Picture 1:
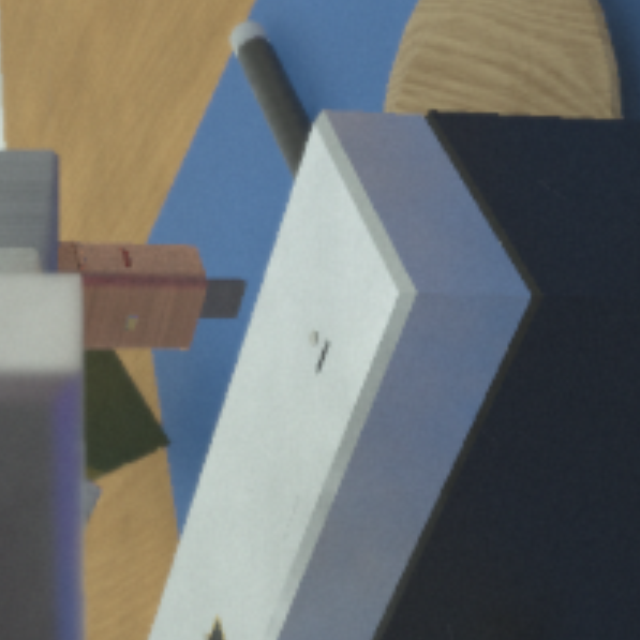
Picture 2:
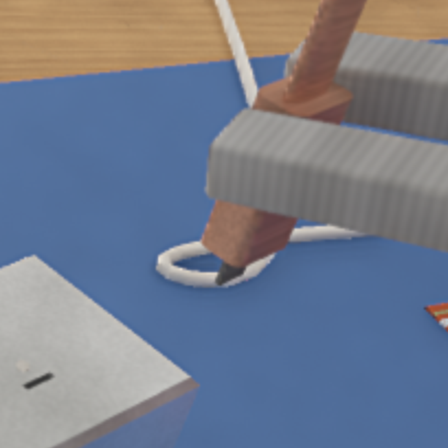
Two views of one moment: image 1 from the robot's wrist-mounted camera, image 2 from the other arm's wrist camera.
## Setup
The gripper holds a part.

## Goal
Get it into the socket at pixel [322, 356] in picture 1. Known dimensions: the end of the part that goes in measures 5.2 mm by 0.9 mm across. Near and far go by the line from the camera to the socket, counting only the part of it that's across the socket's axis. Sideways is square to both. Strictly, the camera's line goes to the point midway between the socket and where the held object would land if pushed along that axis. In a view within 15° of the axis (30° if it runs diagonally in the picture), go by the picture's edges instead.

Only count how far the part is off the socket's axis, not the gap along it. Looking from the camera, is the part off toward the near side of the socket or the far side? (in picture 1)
Near side

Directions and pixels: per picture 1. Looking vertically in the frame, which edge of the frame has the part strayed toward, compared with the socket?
The top edge

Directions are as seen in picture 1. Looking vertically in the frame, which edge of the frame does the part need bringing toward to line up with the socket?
The bottom edge

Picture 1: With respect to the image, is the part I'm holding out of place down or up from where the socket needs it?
up

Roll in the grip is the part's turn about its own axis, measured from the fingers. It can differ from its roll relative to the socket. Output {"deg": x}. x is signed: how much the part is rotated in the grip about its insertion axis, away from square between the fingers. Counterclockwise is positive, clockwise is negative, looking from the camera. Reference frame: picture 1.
{"deg": -17}

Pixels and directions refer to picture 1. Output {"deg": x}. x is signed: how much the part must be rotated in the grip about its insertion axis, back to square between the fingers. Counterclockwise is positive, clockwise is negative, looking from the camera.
{"deg": 17}
